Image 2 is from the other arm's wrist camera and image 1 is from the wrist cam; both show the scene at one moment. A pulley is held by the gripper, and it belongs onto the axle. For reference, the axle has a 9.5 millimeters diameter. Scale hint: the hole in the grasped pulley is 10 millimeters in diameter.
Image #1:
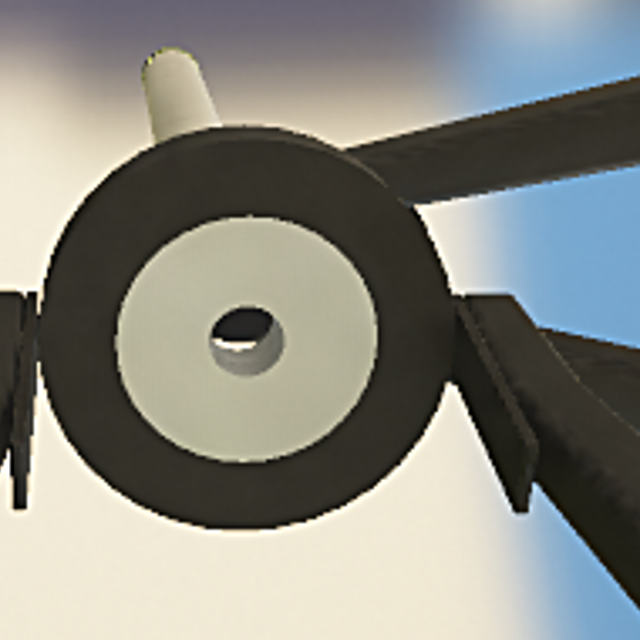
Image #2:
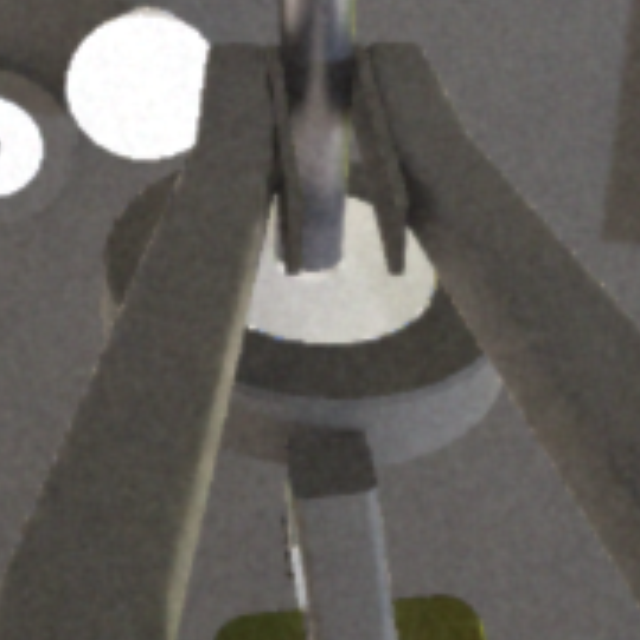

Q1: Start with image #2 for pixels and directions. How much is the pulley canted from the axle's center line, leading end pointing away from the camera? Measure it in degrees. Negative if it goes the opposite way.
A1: 1
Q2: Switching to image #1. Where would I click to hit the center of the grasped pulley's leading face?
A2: (237, 316)
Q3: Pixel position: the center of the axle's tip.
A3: (237, 312)
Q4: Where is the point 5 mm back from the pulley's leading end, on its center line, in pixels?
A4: (242, 329)
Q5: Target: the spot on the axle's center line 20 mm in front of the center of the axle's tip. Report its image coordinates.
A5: (255, 375)
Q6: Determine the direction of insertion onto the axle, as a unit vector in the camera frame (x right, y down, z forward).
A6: [0.00, -0.25, 0.97]
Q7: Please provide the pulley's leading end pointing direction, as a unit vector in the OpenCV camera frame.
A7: [-0.01, -0.20, 0.98]
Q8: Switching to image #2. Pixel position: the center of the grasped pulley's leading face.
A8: (306, 257)
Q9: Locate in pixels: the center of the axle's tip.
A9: (308, 249)
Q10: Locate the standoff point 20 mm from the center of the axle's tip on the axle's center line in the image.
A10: (303, 368)
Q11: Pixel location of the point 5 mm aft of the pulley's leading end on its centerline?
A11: (304, 288)
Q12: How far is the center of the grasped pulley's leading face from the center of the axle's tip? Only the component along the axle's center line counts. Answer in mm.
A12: 1.4 mm
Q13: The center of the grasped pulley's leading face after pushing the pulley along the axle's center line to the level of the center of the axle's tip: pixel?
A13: (307, 249)
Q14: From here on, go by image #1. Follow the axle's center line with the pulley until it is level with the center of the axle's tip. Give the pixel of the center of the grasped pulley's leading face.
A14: (236, 312)
